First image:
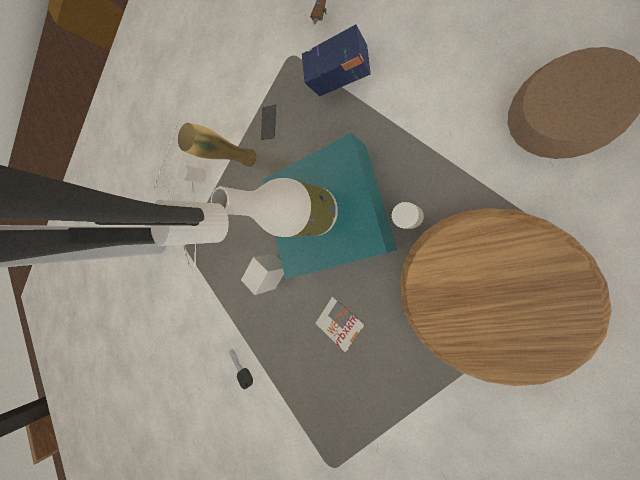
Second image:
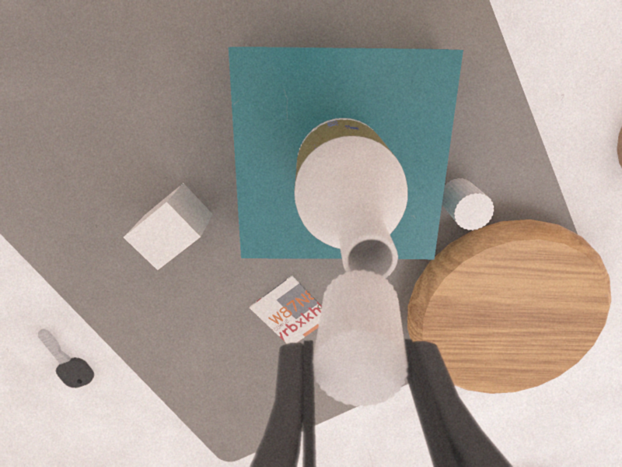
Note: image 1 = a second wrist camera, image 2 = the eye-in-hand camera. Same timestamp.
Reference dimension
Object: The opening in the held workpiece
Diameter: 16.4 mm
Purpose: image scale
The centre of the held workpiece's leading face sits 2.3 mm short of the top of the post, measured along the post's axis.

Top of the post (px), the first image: [219, 200]
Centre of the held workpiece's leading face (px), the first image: [217, 222]
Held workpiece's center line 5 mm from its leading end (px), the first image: [208, 222]
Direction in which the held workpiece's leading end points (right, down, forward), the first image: [0.59, -0.01, 0.81]
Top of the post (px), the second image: [370, 259]
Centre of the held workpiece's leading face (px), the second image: [360, 303]
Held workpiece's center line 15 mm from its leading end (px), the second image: [359, 335]
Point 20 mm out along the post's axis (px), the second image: [382, 300]
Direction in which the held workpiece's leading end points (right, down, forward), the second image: [0.11, -0.37, 0.92]
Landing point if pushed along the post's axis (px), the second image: [359, 298]
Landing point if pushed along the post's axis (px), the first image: [221, 223]
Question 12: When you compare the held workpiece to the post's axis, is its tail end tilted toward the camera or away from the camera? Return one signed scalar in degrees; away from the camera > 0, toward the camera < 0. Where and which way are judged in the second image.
-3
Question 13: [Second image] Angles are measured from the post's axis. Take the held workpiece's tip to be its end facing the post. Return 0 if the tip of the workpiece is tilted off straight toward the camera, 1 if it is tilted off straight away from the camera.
1
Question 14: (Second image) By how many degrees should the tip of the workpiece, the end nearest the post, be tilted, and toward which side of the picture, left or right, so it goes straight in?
7° to the left
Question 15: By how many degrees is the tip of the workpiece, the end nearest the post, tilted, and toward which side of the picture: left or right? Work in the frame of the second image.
7° to the right
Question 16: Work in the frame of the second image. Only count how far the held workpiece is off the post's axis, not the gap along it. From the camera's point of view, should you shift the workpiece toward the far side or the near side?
The near side
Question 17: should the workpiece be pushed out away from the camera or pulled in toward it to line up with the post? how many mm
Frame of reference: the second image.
pulled in toward the camera, 11 mm
